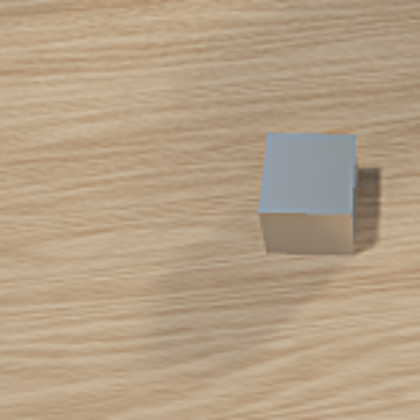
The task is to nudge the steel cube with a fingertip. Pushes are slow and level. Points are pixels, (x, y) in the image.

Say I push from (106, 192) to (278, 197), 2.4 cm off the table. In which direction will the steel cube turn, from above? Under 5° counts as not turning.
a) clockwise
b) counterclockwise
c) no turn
b
